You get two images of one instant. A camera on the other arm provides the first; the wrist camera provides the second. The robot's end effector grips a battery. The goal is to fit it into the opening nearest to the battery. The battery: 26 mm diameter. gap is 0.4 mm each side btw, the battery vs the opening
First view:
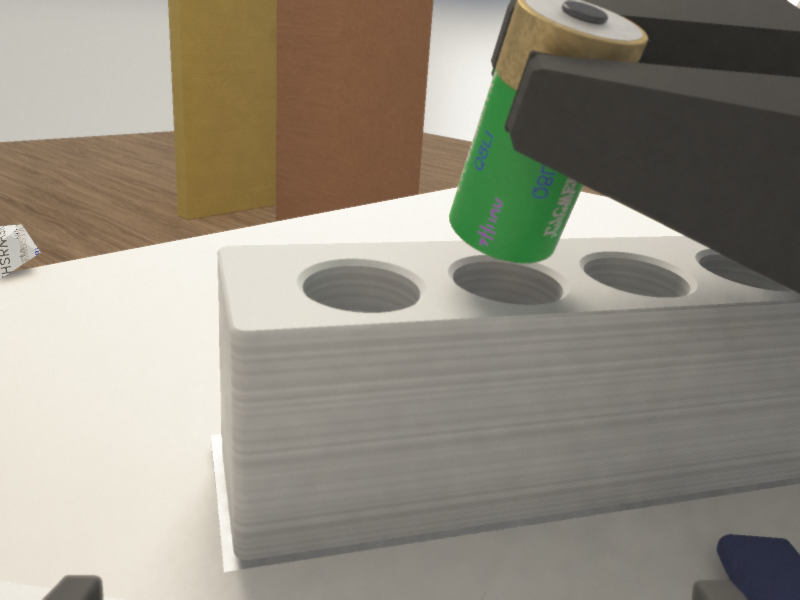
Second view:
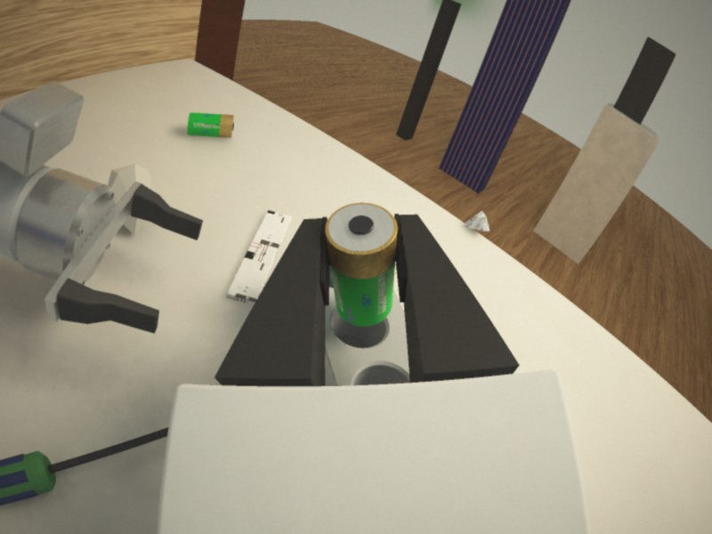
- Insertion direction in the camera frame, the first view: [-0.09, 0.90, 0.43]
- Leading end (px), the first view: (501, 231)
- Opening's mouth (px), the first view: (508, 277)
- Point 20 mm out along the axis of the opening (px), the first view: (522, 198)
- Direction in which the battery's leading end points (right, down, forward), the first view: [-0.23, 0.76, 0.60]
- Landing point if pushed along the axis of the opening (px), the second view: (359, 317)
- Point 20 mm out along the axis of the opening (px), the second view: (367, 295)
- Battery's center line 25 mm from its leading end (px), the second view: (362, 268)

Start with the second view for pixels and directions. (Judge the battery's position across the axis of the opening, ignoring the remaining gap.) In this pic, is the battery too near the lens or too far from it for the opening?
Too far
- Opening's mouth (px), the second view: (359, 323)
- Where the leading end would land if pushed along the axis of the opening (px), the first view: (494, 276)
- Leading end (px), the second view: (364, 302)

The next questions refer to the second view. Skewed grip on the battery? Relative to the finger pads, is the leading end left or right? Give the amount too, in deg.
0°

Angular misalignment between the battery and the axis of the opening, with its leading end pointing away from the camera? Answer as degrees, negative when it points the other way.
11

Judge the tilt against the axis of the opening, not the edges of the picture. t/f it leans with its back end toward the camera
true

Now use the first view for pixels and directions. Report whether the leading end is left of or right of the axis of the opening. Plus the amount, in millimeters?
3.3 mm left

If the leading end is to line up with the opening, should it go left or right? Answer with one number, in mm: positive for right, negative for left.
3.3
